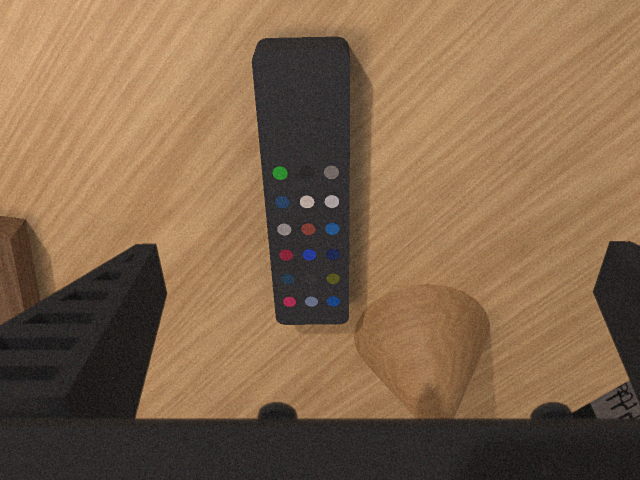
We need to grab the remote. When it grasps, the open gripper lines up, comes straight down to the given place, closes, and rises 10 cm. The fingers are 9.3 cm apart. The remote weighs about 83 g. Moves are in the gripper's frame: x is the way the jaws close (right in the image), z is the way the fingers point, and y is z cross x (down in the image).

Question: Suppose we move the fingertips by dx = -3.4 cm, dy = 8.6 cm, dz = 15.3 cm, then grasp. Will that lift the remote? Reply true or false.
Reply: true

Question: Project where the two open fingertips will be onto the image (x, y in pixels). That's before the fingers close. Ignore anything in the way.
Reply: [195, 215] and [376, 214]

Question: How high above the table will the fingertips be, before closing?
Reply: 0.6 cm
